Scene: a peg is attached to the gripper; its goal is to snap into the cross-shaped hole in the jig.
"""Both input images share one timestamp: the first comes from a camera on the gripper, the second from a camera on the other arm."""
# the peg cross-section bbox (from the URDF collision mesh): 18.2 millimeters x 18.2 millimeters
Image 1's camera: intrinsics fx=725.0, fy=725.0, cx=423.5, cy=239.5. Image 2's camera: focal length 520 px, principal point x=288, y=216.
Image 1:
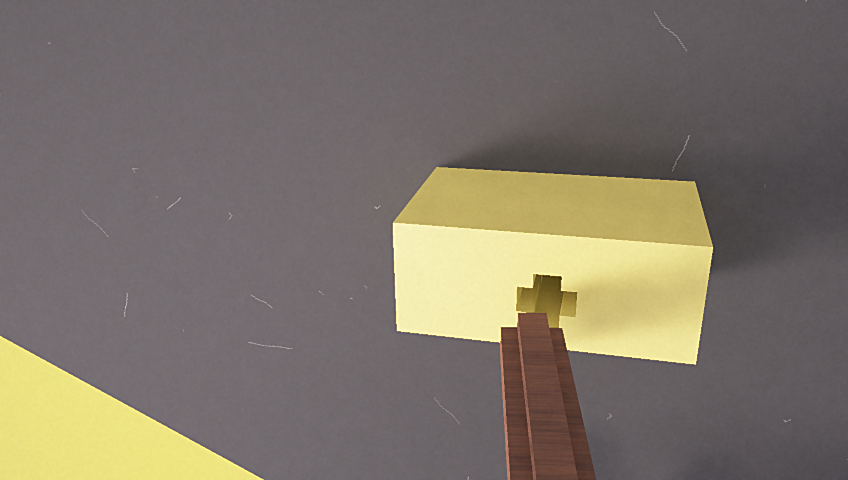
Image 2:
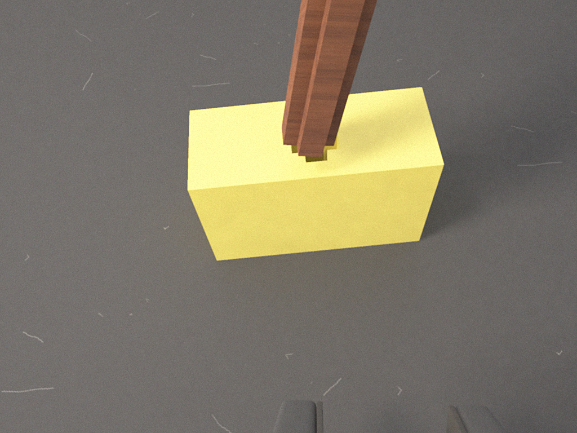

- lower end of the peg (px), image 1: x=530, y=337
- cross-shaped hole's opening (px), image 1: x=546, y=301
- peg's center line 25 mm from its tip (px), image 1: x=536, y=384
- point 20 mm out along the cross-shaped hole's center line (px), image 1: x=539, y=334
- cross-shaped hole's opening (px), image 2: x=314, y=142
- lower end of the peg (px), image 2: x=307, y=138
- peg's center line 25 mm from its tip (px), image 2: x=318, y=86
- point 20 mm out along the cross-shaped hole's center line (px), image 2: x=313, y=106
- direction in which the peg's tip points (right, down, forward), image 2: [-0.12, 0.53, 0.84]
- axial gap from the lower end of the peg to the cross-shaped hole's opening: 11 mm
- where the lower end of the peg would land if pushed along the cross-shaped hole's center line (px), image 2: x=307, y=157
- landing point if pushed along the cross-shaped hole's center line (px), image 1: x=534, y=320

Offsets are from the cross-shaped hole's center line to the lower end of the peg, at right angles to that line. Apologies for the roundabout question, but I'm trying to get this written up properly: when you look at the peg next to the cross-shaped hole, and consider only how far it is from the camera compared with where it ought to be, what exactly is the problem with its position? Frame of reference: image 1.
It's too far from the camera

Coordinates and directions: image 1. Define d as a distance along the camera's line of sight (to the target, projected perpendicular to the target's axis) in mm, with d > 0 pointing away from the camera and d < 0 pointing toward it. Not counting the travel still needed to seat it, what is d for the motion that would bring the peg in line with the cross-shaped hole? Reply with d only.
-7

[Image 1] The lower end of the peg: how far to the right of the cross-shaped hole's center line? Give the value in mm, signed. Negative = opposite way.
-2

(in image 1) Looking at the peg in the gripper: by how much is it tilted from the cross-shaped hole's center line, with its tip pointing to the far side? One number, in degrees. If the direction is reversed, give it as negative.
2

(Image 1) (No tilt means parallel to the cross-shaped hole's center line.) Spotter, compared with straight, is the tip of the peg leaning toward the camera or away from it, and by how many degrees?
Away from the camera, 2°

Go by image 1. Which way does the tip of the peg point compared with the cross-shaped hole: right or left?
Left
